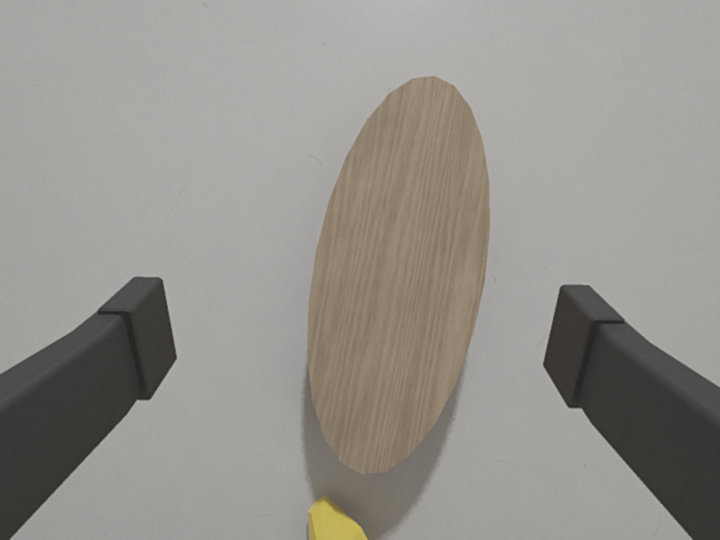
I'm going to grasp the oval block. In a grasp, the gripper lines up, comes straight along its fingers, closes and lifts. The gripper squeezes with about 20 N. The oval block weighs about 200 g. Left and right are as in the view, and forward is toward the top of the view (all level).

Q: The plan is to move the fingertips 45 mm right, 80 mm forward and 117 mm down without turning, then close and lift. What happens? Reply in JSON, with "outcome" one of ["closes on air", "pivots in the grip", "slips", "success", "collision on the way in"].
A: {"outcome": "collision on the way in"}
